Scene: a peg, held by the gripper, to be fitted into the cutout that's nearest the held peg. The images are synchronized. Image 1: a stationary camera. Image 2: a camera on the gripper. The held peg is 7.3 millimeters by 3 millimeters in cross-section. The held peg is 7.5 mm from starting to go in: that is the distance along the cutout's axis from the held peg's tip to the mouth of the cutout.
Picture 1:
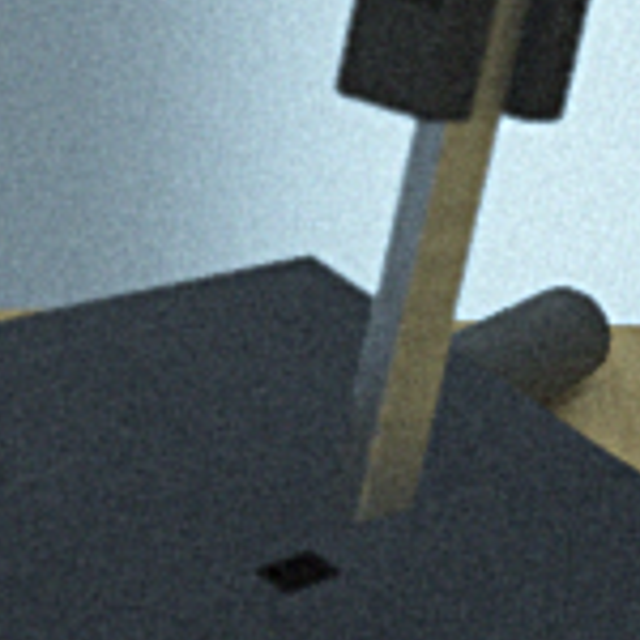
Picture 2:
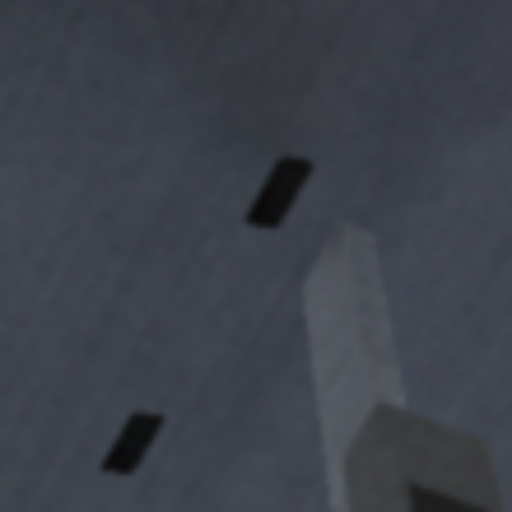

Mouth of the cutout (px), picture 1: (298, 572)
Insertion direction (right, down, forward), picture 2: [-0.19, -0.52, 0.83]
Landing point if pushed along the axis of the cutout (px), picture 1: (331, 594)
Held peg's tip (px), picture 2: (337, 262)
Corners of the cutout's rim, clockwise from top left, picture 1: (250, 570), (310, 548), (345, 573), (286, 596)
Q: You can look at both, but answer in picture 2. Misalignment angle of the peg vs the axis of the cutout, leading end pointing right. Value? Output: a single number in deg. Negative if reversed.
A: +7.2
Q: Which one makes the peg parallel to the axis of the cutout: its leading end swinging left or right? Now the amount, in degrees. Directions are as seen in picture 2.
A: 7.2 degrees left
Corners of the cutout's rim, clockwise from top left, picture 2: (280, 154), (317, 162), (277, 230), (240, 223)
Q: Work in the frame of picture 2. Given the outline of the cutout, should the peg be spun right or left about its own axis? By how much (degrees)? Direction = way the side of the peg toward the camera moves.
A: 1.5 degrees left
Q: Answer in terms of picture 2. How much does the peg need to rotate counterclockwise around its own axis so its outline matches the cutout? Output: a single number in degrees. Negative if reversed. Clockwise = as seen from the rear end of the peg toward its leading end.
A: +1.5
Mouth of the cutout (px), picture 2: (278, 193)
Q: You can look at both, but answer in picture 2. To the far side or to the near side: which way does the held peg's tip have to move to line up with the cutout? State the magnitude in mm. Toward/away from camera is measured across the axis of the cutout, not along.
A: 2 mm to the near side
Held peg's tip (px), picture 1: (369, 508)
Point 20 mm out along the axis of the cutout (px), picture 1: (399, 339)
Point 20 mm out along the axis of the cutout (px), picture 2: (346, 378)
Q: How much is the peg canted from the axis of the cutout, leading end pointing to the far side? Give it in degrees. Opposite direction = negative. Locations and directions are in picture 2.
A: +12.3
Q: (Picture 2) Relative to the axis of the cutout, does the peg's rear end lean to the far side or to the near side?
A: Near side
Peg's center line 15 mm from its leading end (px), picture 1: (415, 308)
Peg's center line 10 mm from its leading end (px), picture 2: (350, 342)
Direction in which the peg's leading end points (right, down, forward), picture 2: [0.00, -0.38, 0.92]
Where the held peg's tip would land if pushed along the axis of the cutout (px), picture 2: (312, 197)
